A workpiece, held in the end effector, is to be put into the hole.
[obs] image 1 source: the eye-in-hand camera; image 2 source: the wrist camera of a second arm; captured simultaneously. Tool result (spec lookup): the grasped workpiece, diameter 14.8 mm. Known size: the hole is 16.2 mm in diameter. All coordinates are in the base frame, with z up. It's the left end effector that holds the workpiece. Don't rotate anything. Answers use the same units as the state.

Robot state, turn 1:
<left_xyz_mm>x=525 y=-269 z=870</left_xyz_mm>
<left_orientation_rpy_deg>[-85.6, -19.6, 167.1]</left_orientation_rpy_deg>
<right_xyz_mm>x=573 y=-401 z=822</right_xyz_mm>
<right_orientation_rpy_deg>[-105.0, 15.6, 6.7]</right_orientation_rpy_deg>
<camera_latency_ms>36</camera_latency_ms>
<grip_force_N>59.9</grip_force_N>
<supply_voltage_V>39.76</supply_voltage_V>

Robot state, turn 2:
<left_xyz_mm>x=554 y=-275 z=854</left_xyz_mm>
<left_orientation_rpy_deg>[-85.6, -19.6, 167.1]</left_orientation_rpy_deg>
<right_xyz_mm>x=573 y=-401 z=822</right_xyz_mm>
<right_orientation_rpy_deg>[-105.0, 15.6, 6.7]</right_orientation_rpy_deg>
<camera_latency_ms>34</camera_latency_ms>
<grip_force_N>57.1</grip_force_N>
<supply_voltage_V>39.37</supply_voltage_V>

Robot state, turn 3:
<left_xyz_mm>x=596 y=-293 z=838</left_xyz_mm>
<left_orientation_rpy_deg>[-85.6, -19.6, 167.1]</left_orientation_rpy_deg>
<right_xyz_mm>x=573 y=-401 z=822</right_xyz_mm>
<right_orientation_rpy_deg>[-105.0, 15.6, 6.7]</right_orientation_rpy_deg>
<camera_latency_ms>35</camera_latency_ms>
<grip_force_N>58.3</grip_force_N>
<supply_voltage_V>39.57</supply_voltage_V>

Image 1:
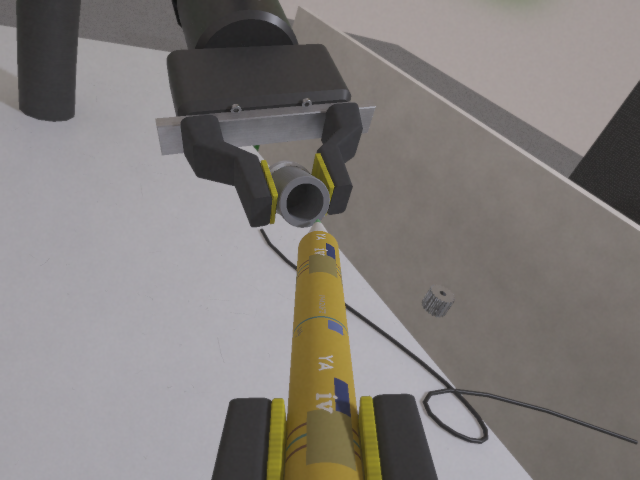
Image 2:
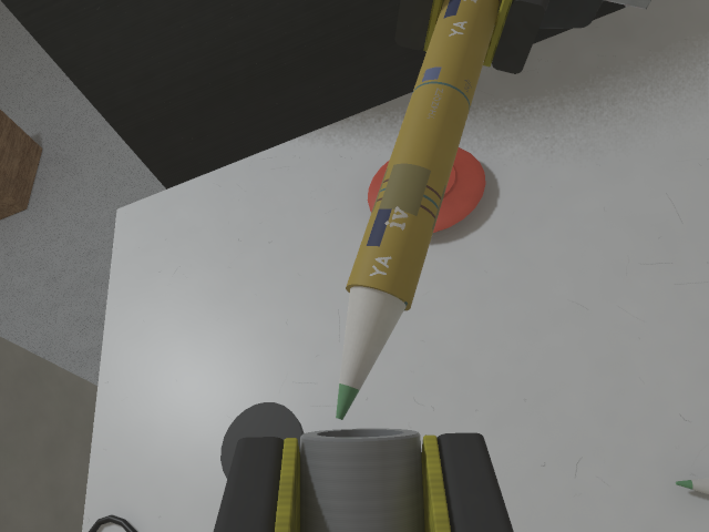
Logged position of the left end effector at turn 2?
x=554 y=-275 z=854
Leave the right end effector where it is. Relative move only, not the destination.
x=0 y=0 z=0
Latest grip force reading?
58.3 N
